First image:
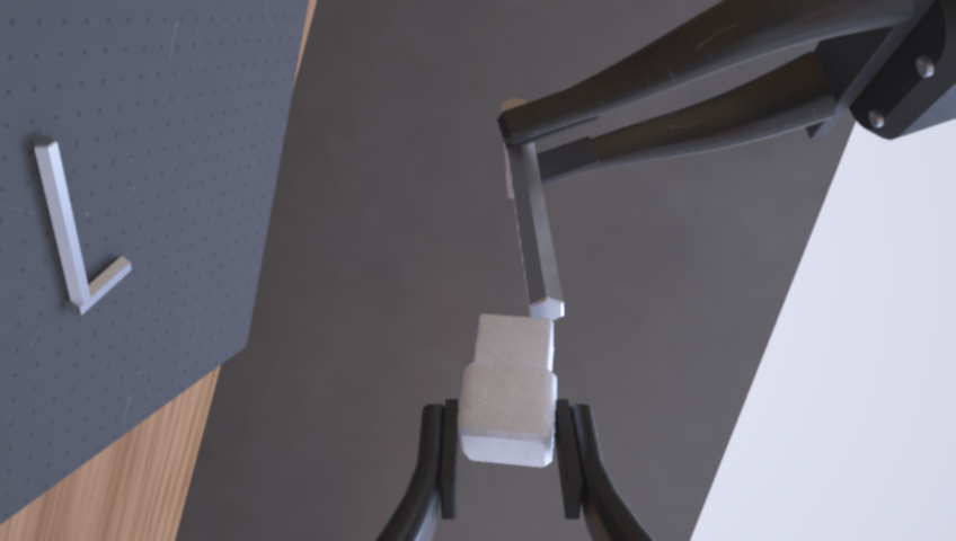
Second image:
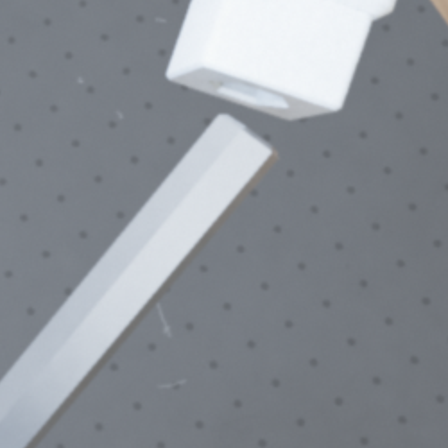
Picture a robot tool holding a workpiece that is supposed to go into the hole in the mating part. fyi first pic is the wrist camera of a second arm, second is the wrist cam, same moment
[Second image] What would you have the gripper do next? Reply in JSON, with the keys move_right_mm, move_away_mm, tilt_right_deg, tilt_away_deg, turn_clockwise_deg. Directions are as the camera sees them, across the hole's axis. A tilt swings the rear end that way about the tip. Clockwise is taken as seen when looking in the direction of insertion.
{"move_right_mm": -1.6, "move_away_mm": 5.2, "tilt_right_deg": 20, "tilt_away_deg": -6, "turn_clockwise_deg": 0}
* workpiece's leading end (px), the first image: (546, 312)
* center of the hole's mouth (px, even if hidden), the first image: (517, 332)
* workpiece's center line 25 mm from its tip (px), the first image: (533, 231)
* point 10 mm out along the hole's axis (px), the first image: (522, 287)
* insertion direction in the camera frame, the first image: [-0.12, 0.88, -0.47]
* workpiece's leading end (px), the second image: (251, 133)
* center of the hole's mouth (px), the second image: (248, 94)
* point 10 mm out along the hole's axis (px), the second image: (218, 180)
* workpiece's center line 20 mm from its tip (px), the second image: (129, 280)
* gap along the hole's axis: 4.9 mm
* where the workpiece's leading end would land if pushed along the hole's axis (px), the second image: (267, 89)
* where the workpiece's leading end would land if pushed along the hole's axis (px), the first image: (544, 334)
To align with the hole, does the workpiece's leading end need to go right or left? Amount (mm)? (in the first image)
5.4 mm left
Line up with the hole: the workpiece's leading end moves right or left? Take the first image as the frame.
left
